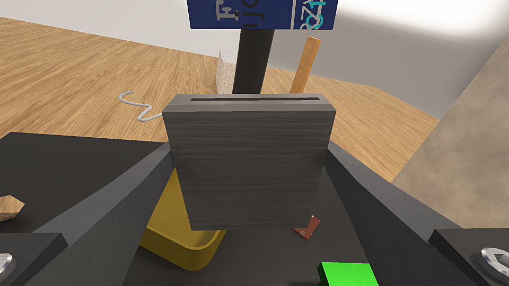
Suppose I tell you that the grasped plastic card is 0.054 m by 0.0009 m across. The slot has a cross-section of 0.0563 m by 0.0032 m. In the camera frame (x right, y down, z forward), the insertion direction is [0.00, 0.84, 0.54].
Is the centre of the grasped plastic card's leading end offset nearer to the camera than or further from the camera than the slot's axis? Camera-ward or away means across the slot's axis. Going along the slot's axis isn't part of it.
Further
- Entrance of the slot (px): (255, 99)
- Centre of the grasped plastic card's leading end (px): (262, 29)
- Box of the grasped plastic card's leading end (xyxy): [194, 28, 329, 29]
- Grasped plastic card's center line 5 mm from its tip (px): (262, 13)
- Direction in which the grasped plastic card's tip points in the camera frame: [-0.01, 0.84, 0.55]
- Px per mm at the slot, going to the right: 2.3
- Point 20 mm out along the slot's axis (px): (256, 49)
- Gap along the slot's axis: 27 mm
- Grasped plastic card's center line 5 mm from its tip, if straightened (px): (262, 13)
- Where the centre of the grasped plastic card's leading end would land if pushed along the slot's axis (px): (260, 96)
